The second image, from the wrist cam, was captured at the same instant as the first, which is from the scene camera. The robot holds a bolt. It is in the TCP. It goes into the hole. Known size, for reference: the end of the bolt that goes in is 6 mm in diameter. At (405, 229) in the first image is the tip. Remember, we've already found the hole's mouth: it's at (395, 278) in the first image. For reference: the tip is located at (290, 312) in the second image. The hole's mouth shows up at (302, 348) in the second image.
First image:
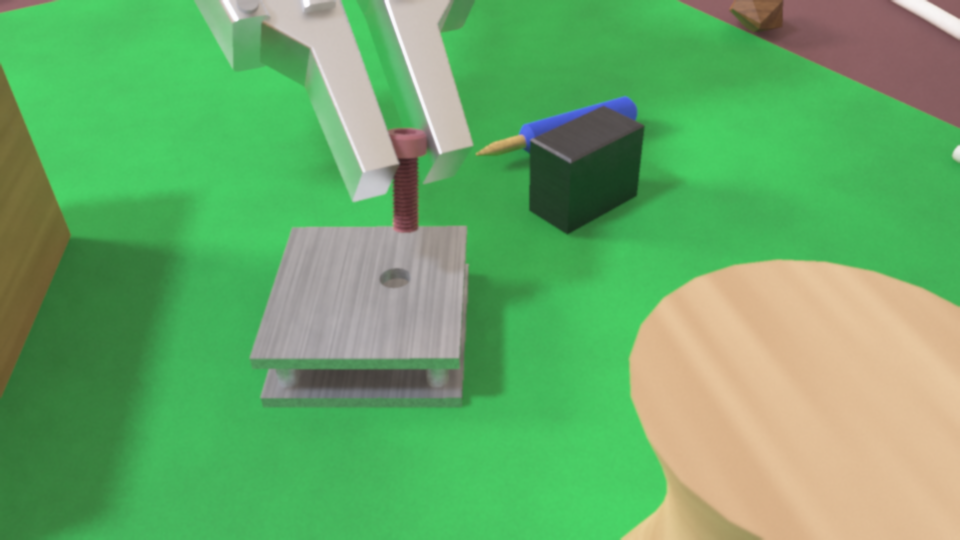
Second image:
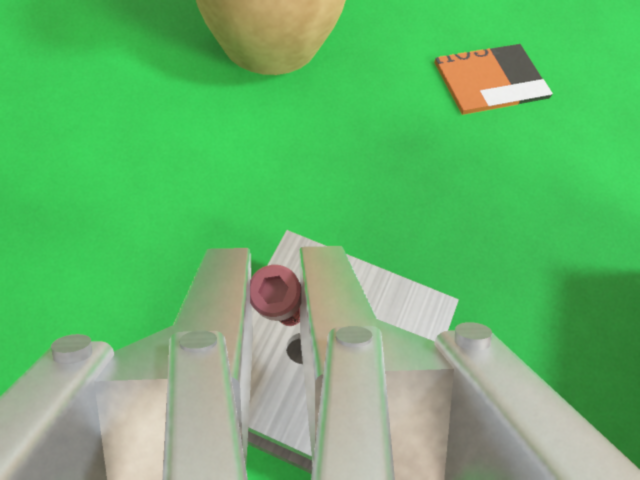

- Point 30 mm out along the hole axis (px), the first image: (382, 170)
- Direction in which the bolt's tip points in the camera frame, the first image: [-0.03, 0.93, 0.38]
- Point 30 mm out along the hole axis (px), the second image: (310, 286)
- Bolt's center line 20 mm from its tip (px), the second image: (275, 292)
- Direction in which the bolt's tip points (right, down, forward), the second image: [0.09, 0.28, 0.95]
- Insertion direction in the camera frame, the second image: [-0.07, 0.52, 0.85]
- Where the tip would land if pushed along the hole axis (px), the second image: (288, 340)
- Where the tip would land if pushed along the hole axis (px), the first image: (410, 279)
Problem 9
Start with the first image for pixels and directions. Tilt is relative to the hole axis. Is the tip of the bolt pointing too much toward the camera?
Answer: Yes
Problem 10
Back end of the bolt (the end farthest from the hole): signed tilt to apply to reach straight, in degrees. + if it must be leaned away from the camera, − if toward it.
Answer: -17°
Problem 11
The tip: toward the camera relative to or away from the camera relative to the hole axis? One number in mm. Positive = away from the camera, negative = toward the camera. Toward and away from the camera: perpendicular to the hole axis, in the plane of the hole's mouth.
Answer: -1
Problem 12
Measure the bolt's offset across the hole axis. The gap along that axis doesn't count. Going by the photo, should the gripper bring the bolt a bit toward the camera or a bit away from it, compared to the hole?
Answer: A bit away from the camera, 1 mm.
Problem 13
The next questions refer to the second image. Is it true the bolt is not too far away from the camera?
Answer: No
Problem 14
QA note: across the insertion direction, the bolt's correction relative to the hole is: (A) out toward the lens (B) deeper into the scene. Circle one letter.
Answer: A
